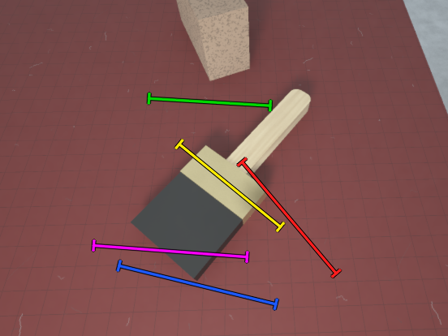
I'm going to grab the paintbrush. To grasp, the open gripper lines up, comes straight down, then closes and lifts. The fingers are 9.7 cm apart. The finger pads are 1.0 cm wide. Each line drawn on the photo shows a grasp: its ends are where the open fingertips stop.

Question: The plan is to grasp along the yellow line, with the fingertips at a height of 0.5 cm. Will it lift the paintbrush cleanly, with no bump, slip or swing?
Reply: Yes
